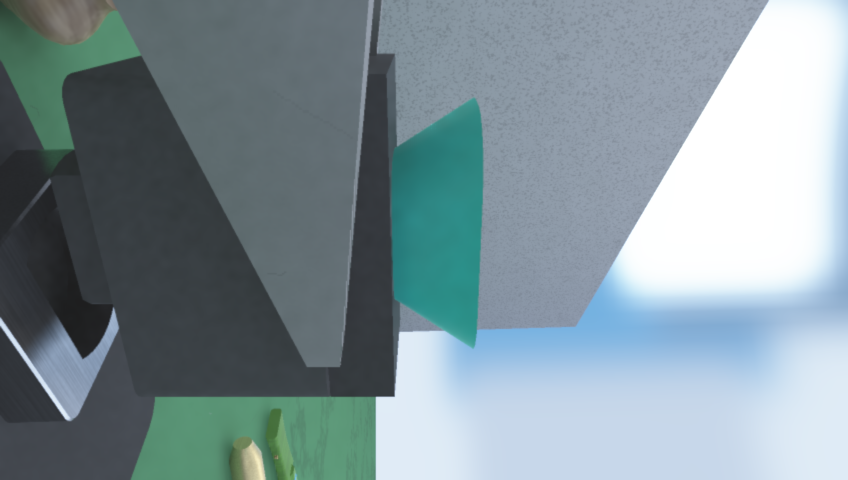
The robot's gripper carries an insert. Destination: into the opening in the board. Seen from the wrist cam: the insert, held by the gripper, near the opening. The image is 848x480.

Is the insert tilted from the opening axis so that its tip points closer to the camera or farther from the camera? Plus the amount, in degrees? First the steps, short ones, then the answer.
If it were straight, the insert would be seen about 62° from end-on
It's seen about 60° from end-on
Its rear end leans 62 - 60 = 2° closer to the camera, so its tip points farther from the camera
Answer: farther, 2°
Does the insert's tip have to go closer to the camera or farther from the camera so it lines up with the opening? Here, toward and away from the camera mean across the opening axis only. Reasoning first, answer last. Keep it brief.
Tip at [91, 224], opening at [76, 282]
Gap along the axis ≈ 4.1 mm
Pushed straight in, it lands at [69, 224]
Its miss has a component of 6.7 px closer to the camera
Scale that way ≈ 3.03 px/mm
Offset = 6.7 / 3.03 = 2.2 mm
Answer: farther
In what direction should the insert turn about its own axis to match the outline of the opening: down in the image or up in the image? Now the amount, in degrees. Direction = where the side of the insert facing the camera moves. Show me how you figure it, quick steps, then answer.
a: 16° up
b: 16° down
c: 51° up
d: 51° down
Across its tip, its midline runs from [72, 150] to [107, 290]
Matched to the opening, that would run from [60, 159] to [116, 278]
So it's rolled about 16° up in the image
Answer: b
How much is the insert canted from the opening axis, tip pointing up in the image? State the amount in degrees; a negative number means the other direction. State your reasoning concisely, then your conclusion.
Tip at [91, 224]
50 mm back along its center line: [359, 224]
If it were straight, that would be at [360, 217]
The difference has a component of 6.7 px down in the image
At about 5.32 px/mm, that's 6.7 / 5.32 = 1.3 mm
Its rear end leans asin(1.3 / 50) = 1° that way, so its tip points up in the image
Answer: 1
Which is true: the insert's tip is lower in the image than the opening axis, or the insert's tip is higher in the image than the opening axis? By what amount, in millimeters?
higher, 10.9 mm
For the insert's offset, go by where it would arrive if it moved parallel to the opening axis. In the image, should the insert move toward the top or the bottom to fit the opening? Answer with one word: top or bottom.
bottom
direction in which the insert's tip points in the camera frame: [-1.00, 0.00, 0.00]
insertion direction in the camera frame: [-1.00, 0.02, -0.03]
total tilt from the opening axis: 2°
